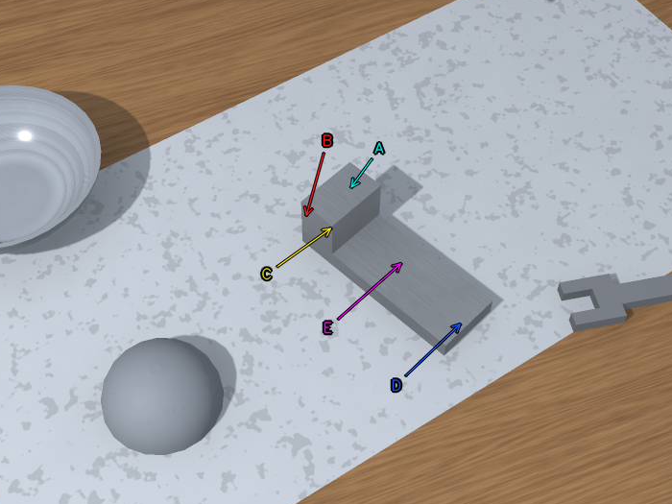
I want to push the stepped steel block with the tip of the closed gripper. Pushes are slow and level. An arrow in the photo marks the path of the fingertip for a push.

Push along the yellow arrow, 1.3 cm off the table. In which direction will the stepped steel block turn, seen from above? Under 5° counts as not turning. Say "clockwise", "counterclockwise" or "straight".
clockwise
